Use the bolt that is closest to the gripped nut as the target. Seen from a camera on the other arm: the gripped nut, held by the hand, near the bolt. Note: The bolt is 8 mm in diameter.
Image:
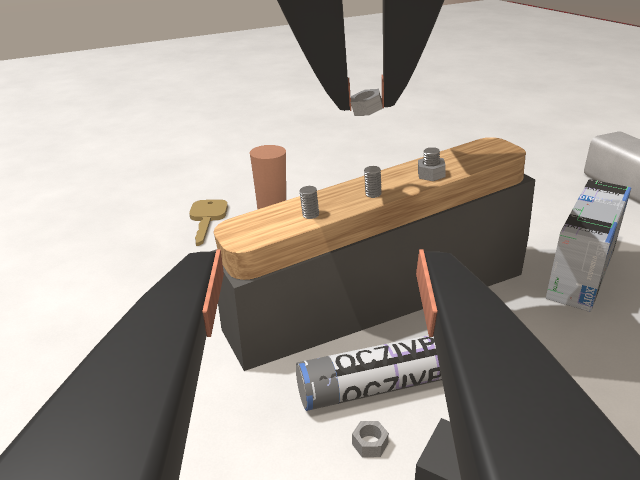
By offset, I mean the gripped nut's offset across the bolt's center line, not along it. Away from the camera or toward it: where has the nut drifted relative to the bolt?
Away from it

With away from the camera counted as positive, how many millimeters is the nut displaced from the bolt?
2.6 mm

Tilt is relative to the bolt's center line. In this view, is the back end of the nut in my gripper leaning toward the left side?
Yes

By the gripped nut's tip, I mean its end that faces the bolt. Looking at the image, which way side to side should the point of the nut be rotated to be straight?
Left
